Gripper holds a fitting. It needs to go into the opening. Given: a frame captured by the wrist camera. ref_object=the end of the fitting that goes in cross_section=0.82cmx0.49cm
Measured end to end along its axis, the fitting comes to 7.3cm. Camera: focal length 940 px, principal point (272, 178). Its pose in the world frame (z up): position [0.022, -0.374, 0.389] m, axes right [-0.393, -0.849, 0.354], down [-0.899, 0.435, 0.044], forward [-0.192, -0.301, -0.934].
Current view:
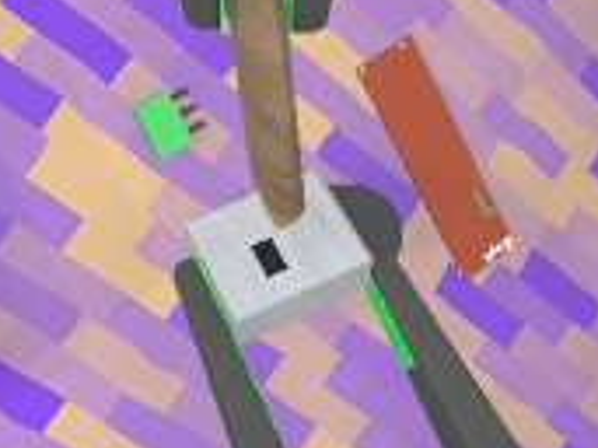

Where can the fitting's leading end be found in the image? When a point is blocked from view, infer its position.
(280, 215)
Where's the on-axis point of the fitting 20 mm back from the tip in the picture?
(270, 135)
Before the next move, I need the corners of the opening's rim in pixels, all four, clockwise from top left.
(250, 246), (271, 237), (288, 268), (267, 277)
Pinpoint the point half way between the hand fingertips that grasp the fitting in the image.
(256, 18)
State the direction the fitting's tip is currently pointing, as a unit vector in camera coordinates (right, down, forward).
[0.09, 0.75, 0.66]
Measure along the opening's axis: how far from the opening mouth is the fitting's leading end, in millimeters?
22.6 mm
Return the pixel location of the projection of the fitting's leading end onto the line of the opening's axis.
(272, 203)
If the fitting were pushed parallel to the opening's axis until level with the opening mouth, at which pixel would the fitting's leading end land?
(277, 267)
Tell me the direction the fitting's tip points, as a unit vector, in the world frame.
[-0.84, 0.05, -0.55]
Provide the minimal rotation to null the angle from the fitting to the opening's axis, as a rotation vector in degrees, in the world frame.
[-2, -18, 2]
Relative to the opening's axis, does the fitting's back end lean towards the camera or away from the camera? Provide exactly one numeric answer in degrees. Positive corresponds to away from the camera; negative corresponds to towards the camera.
+16
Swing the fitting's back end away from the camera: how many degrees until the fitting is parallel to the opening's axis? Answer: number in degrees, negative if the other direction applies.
-16
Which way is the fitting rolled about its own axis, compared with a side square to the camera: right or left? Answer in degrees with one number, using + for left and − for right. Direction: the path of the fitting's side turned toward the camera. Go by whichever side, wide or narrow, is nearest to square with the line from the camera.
-17
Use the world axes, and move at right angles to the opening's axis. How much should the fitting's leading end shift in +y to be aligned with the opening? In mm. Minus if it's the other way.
+0.1
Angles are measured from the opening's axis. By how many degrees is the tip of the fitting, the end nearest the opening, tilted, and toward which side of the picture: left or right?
8° to the right
